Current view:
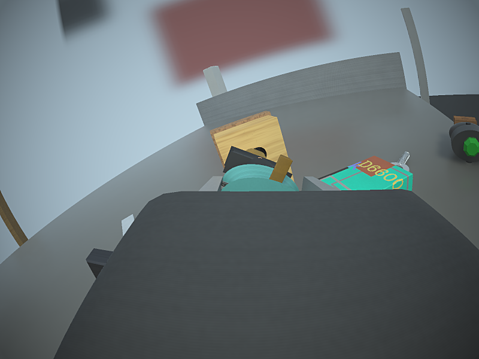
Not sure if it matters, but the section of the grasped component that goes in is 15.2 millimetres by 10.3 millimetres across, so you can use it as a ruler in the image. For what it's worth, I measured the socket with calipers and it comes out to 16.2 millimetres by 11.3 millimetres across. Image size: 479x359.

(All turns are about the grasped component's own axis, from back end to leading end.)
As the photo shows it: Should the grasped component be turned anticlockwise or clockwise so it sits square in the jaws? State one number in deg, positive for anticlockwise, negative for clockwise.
21
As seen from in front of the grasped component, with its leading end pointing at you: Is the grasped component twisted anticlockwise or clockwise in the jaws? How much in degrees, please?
21 deg anticlockwise
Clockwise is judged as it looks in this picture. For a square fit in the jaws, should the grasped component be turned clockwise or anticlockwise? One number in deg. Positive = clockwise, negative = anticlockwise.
-21
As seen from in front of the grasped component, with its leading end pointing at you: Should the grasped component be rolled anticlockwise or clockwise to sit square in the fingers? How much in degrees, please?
21 deg clockwise
